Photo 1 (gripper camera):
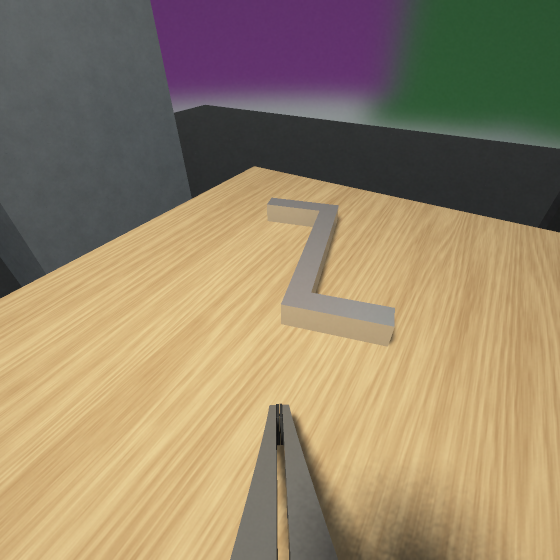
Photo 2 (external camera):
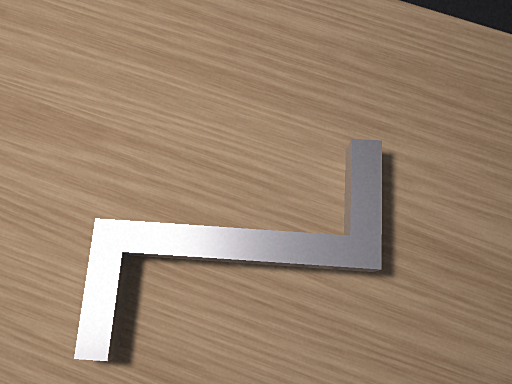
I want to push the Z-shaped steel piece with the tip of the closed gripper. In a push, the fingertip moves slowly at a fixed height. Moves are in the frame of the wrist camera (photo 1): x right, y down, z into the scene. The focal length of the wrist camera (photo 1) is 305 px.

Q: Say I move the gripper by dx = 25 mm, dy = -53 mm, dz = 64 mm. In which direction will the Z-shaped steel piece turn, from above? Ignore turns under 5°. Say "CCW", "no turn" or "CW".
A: no turn

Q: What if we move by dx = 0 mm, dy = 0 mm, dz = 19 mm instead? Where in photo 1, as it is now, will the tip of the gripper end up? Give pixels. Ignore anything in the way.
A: [279, 400]

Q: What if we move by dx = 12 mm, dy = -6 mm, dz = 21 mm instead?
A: [301, 387]

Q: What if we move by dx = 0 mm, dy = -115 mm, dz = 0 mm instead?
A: [279, 171]
